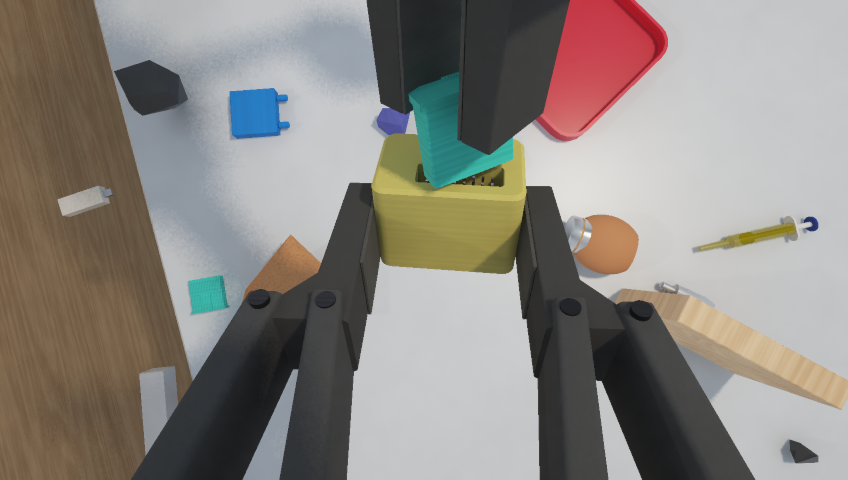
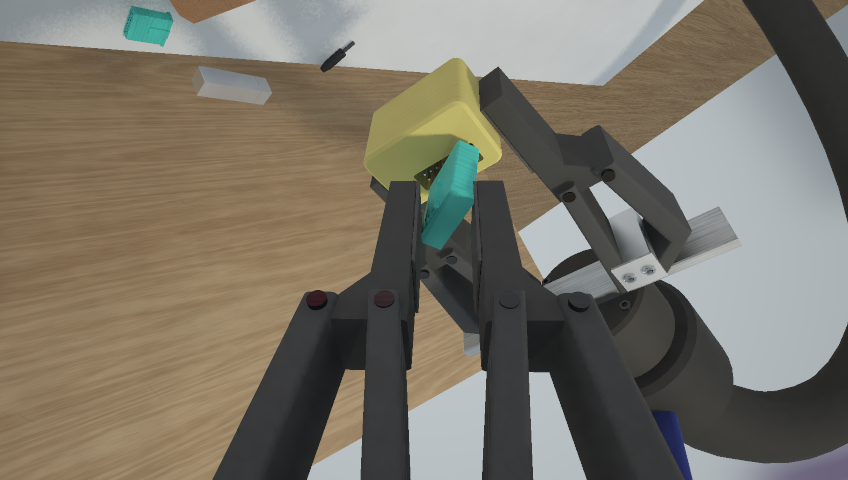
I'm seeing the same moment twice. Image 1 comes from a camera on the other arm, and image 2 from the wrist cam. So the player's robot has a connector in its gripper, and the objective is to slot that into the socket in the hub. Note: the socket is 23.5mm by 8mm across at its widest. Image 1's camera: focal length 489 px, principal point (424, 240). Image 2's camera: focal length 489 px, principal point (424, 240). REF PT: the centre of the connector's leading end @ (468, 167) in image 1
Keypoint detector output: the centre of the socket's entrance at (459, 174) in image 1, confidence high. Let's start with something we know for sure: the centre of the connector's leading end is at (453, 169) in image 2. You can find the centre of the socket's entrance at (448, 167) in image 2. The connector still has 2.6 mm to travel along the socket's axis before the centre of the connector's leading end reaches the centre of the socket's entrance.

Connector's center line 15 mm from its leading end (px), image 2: (448, 200)

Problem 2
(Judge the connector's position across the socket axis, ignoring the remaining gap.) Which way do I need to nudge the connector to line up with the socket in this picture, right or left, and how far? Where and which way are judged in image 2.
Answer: Left, 1.9 mm

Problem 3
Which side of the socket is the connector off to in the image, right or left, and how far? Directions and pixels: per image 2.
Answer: Right, 1.9 mm
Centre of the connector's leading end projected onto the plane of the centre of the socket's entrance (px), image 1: (468, 175)

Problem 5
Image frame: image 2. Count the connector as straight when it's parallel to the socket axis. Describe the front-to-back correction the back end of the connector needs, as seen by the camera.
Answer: Leaning toward the camera

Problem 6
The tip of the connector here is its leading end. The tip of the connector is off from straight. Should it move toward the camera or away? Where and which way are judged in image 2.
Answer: away
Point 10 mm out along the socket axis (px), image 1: (461, 143)
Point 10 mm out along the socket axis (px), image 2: (448, 186)
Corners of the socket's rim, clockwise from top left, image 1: (418, 163), (504, 167), (504, 187), (414, 182)
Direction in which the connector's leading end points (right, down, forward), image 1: [0.14, 0.71, 0.69]

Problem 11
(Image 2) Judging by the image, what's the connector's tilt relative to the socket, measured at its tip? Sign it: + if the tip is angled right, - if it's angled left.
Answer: 7°

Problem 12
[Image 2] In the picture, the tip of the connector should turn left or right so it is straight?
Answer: left
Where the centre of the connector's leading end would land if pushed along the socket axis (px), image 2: (453, 164)

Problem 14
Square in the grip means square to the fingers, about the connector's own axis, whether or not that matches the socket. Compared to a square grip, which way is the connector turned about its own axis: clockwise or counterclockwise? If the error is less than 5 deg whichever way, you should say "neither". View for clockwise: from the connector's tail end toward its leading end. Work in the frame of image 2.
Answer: Clockwise
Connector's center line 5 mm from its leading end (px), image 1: (467, 151)

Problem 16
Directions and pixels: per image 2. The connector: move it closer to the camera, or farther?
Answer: Farther

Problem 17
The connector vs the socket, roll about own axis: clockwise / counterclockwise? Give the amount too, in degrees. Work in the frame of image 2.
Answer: 30 deg counterclockwise

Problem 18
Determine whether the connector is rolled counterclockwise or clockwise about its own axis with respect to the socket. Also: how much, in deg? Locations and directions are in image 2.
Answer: 30 deg counterclockwise
